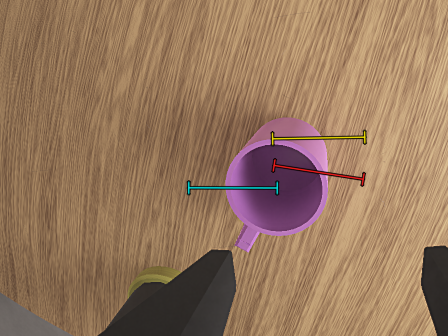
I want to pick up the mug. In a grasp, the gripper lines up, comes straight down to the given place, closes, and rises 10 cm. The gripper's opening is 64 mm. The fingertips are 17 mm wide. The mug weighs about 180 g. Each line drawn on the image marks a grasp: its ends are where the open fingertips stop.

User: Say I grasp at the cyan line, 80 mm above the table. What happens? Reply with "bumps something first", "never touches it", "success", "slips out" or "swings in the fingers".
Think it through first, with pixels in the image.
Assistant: Open fingertips: (188, 187) and (277, 188)
Way in: clear.
The fingers overlap it by 6 mm from their tips.
Width at the pads: 4 mm
Once gripped, the pads press on it about 5° from head-on.
Weight: about 180 g
Center of mass: (279, 175), 30 mm horizontally from the middle of where it's gripped
The pads can hold that.
Answer: success
